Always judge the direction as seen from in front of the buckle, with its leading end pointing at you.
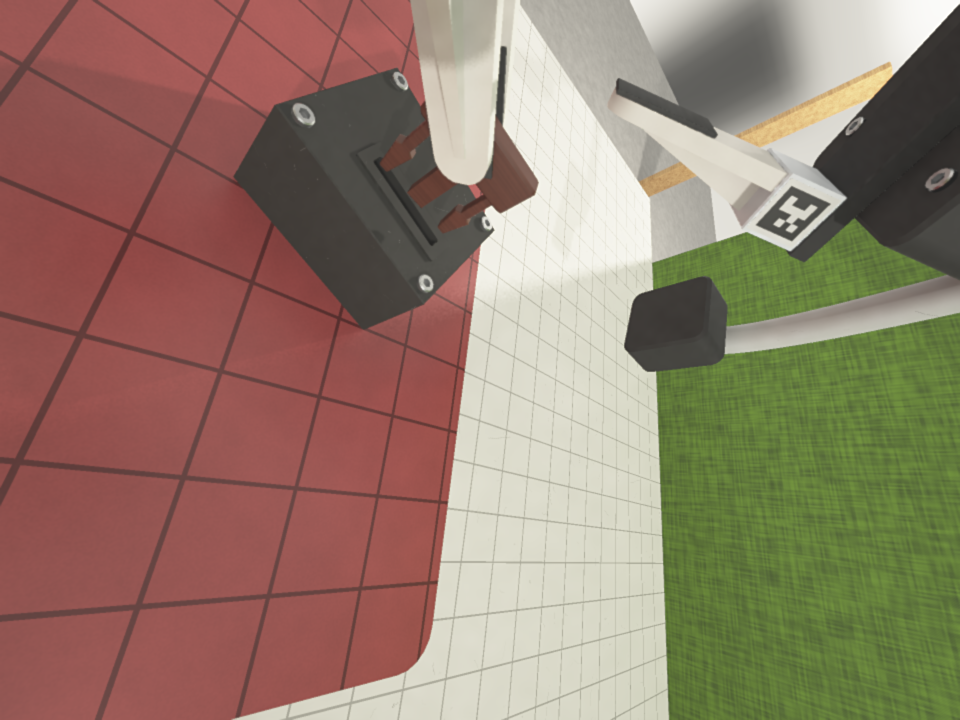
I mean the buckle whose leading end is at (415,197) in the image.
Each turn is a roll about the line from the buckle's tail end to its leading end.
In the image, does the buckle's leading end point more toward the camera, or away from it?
Away

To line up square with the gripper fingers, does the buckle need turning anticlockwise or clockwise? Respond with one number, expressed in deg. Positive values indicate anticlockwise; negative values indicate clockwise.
0.0
